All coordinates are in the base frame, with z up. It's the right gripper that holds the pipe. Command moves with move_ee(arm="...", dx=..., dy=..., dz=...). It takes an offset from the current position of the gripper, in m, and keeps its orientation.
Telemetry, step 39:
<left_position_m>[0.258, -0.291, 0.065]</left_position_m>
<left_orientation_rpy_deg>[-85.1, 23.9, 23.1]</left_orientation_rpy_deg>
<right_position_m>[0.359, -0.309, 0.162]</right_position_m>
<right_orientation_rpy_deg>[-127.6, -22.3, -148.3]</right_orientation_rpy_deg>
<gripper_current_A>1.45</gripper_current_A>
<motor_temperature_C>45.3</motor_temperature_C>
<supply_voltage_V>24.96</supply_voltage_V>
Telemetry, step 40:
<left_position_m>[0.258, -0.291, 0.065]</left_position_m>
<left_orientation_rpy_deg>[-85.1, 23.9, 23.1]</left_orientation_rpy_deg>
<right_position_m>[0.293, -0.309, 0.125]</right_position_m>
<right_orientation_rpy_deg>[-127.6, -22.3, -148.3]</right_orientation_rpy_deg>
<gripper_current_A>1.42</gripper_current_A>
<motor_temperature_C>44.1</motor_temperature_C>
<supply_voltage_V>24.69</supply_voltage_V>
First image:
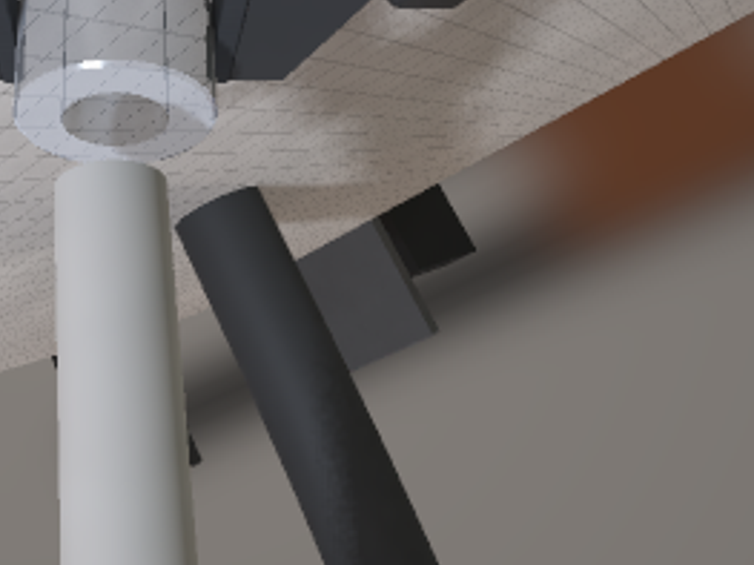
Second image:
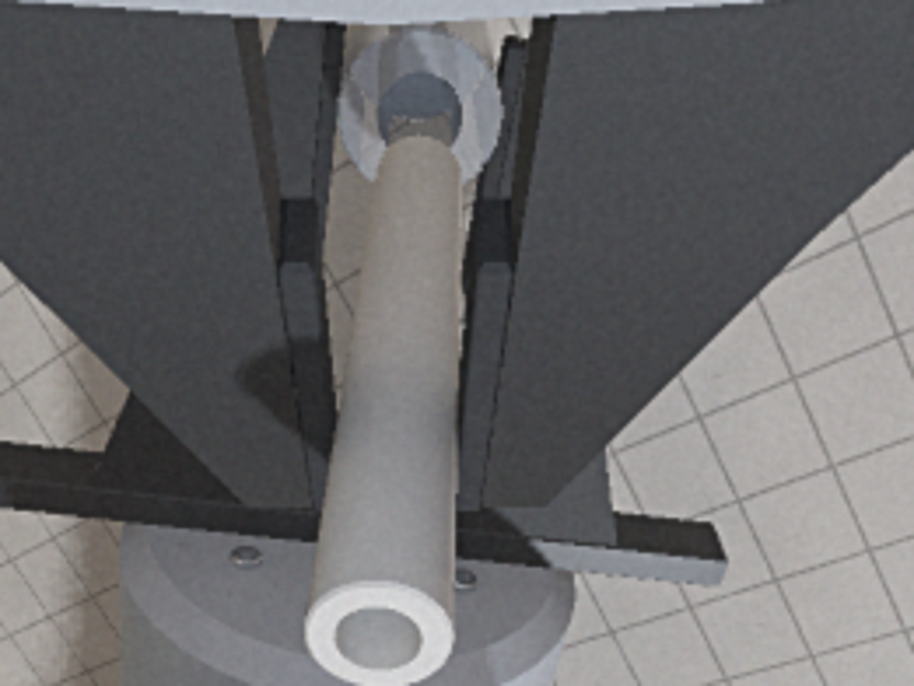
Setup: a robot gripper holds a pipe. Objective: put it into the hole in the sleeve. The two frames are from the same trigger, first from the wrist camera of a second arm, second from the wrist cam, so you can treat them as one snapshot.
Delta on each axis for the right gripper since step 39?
[-0.066, 0.000, -0.037]
